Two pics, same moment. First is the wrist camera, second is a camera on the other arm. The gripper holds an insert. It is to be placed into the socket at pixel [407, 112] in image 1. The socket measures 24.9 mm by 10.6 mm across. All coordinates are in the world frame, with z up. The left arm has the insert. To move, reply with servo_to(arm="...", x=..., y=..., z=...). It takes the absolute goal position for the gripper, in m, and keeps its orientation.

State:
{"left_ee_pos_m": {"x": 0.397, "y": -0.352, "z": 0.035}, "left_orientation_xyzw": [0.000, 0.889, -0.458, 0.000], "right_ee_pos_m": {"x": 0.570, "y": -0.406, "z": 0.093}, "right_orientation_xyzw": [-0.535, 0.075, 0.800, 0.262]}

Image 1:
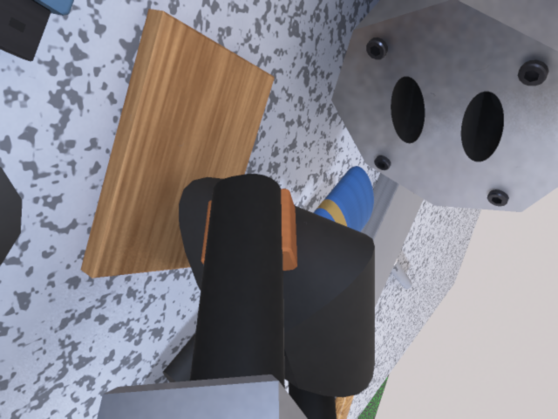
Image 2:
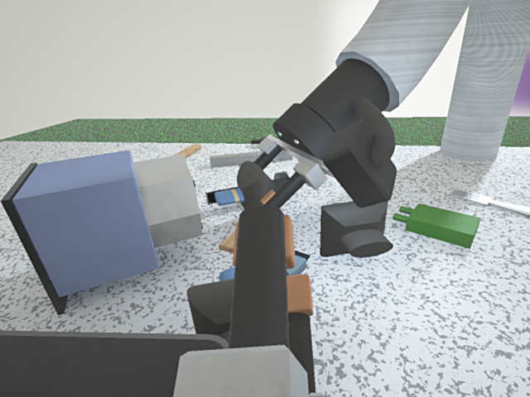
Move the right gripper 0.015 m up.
servo_to(arm="right", x=0.570, y=-0.406, z=0.108)

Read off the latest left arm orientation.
[0.000, 0.889, -0.458, 0.000]
